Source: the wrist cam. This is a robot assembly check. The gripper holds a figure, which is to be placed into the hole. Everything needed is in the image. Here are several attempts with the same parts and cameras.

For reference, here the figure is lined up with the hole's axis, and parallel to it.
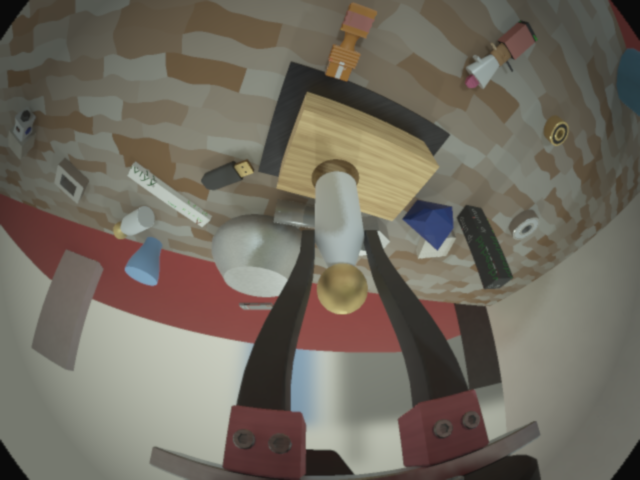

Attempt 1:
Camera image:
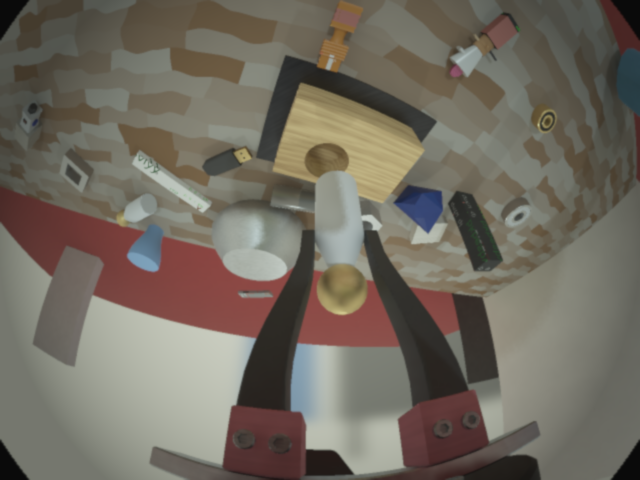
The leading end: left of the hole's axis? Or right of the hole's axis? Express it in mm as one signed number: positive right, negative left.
5.1
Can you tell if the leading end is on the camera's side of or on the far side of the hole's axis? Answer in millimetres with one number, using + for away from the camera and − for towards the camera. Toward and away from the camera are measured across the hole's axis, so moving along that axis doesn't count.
0.5
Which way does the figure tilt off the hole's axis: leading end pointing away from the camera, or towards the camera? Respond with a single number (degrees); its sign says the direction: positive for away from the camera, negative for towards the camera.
0
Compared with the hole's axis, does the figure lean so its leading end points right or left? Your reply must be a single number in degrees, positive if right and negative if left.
0
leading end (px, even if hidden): (336, 186)
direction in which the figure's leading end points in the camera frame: [0.00, -0.81, 0.58]
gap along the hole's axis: 25.8 mm

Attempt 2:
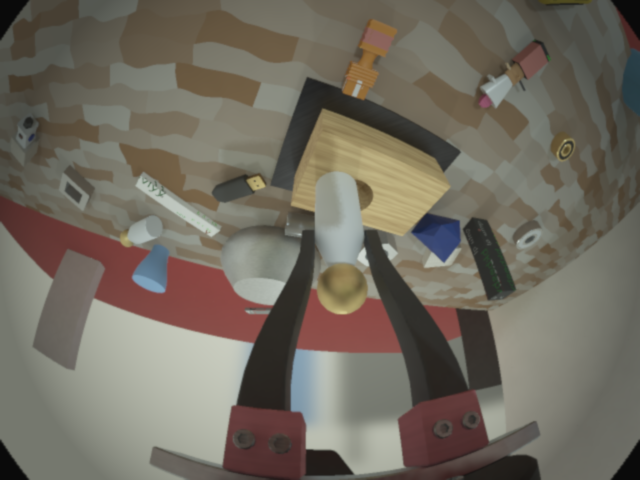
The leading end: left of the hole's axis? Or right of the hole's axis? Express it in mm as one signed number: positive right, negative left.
-8.2
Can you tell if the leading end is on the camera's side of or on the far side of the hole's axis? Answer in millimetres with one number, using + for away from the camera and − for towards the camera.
-10.7
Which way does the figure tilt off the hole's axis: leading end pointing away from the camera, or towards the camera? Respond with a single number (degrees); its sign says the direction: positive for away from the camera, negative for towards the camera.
0
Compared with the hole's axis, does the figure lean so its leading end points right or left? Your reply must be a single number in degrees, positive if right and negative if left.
0
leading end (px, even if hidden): (336, 187)
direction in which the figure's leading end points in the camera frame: [0.00, -0.80, 0.60]
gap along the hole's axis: 1.1 mm

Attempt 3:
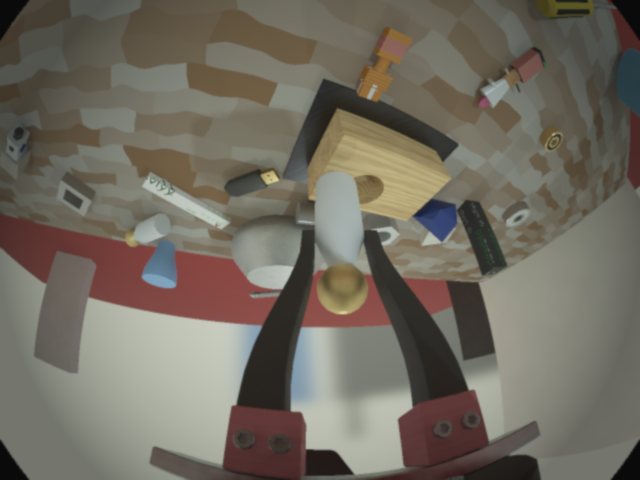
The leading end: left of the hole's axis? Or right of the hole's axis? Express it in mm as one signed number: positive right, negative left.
-17.3
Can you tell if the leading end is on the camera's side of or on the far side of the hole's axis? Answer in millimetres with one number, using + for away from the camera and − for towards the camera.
-21.7
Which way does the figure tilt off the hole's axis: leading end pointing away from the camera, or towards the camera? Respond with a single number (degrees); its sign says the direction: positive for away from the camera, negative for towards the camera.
7
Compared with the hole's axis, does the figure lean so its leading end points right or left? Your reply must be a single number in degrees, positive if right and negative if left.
2
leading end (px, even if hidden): (336, 187)
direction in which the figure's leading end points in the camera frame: [0.00, -0.80, 0.60]
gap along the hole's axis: 12.1 mm

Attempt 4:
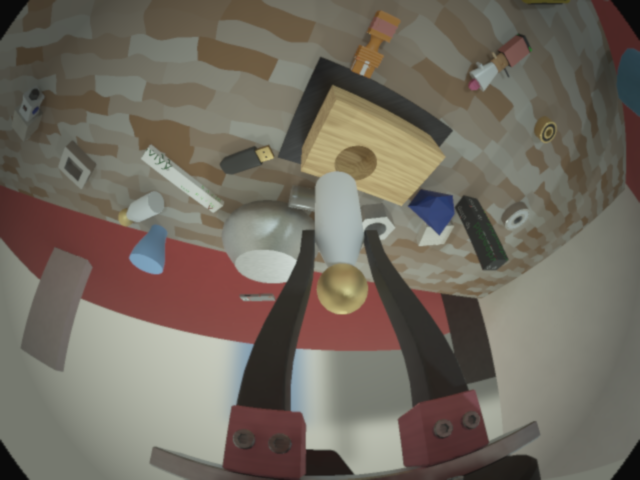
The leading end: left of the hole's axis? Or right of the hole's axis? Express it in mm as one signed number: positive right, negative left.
-15.8
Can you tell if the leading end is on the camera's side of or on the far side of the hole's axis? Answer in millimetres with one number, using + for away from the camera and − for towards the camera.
-5.0
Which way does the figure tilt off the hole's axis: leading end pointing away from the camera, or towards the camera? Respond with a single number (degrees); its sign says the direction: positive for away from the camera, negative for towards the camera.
1
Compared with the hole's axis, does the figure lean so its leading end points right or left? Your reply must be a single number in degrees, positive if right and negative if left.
2
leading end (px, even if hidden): (336, 187)
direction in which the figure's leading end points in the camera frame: [0.00, -0.80, 0.60]
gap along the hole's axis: 27.4 mm

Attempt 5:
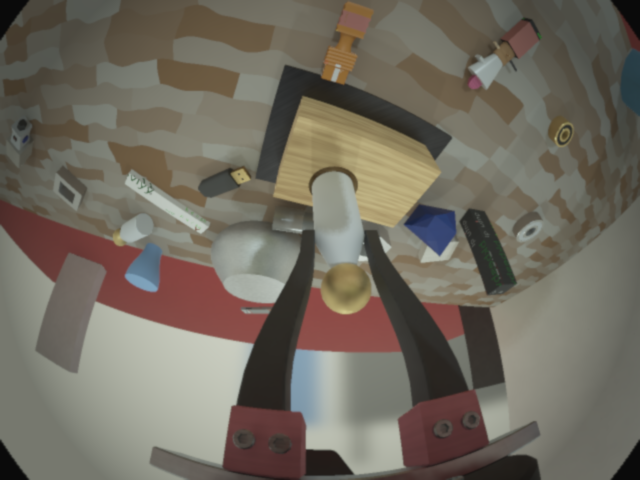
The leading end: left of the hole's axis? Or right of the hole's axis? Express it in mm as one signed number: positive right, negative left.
-0.7
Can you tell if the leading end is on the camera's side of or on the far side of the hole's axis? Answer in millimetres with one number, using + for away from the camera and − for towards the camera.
-0.3
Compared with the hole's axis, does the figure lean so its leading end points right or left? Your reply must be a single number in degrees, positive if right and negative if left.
-3
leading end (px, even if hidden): (332, 187)
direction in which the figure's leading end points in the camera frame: [-0.06, -0.80, 0.60]
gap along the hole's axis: 1.3 mm

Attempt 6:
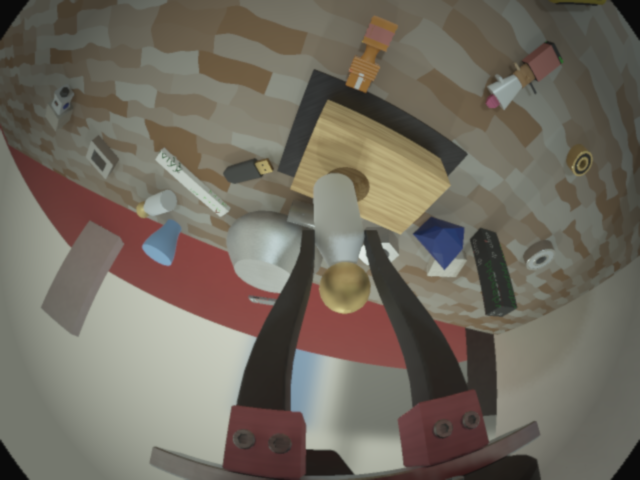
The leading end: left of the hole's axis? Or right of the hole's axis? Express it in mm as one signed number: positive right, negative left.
-7.8
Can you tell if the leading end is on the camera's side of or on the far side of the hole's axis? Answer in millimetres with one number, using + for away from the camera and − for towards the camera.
-3.9
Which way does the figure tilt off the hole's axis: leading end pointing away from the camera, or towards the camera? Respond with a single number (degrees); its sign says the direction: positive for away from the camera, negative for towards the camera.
2
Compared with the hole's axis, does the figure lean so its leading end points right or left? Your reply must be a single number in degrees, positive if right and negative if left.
-11
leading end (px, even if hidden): (333, 189)
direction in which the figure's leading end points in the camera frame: [-0.04, -0.78, 0.63]
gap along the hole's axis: 10.0 mm

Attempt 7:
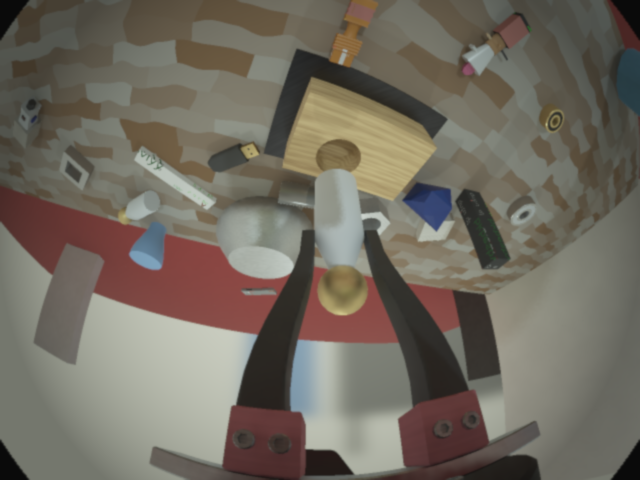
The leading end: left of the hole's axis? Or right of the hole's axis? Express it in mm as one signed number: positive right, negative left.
-3.3
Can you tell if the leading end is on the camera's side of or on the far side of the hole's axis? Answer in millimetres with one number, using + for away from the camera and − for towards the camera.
1.7
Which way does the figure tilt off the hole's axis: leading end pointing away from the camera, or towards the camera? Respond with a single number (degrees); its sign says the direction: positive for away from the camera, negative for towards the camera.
-2
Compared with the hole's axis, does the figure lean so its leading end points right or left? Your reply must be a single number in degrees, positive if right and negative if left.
0
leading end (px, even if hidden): (335, 184)
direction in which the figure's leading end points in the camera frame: [-0.01, -0.84, 0.54]
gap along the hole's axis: 24.2 mm
